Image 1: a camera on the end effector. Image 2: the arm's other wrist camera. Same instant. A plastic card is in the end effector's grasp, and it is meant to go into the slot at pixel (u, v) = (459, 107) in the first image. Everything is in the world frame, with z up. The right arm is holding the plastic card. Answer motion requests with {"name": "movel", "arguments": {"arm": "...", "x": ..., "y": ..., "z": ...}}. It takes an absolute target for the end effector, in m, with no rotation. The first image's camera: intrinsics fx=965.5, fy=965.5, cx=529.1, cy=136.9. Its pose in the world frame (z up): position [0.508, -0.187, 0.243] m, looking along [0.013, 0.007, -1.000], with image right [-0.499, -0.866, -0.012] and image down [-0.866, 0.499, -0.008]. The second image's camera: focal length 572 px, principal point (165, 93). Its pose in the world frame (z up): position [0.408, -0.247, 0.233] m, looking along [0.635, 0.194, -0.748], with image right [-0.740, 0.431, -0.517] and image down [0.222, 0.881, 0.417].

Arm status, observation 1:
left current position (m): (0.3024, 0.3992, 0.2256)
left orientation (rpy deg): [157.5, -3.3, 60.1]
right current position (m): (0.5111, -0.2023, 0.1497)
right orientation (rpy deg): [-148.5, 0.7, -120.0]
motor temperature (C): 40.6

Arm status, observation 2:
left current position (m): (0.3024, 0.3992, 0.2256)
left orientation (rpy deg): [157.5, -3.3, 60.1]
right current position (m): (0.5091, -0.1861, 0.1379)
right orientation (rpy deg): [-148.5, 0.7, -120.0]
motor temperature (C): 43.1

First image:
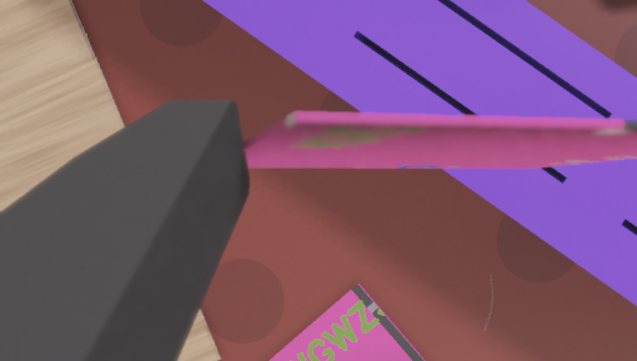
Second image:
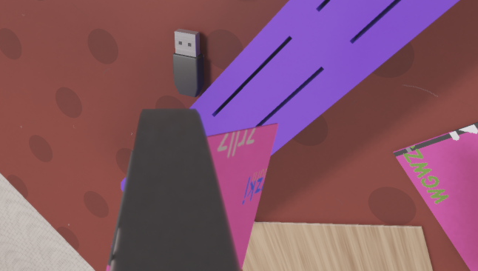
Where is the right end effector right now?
(0.5091, -0.1861, 0.1379)
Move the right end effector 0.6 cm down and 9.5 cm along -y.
{"name": "movel", "arguments": {"arm": "right", "x": 0.5091, "y": -0.2811, "z": 0.1319}}
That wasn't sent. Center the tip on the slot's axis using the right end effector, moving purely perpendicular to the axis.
{"name": "movel", "arguments": {"arm": "right", "x": 0.5143, "y": -0.2003, "z": 0.1379}}
